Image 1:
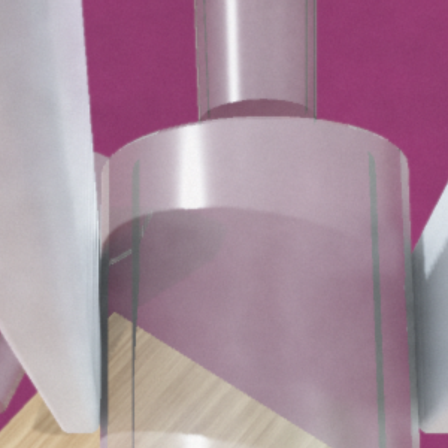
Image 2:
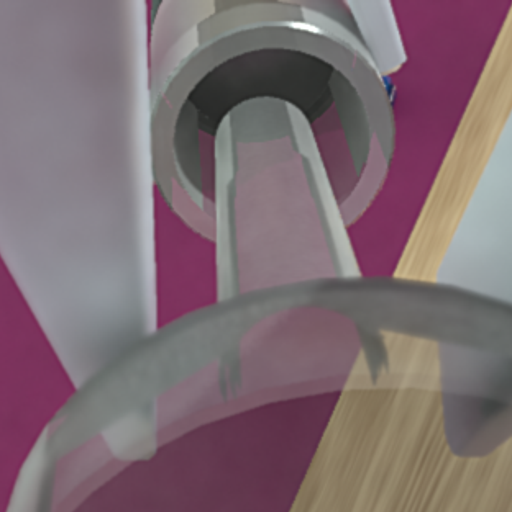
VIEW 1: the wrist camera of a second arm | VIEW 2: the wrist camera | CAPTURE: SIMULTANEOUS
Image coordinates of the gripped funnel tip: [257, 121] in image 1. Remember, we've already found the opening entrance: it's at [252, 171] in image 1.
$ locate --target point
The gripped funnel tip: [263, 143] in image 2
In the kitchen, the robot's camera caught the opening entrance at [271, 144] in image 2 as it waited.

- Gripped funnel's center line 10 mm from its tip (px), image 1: [255, 15]
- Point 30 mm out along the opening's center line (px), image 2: [294, 267]
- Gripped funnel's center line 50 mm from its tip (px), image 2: [306, 390]
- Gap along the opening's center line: 0.4 cm
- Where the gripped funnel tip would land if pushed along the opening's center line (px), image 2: [261, 130]
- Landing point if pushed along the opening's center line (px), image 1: [258, 164]
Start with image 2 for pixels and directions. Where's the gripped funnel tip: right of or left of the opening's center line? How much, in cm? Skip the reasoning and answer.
Left, 0.1 cm
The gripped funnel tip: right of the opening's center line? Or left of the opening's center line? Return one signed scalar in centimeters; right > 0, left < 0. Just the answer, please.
-0.1
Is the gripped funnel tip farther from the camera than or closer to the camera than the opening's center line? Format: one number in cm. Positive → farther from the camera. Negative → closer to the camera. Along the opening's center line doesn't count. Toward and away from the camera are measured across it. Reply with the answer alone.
-0.2
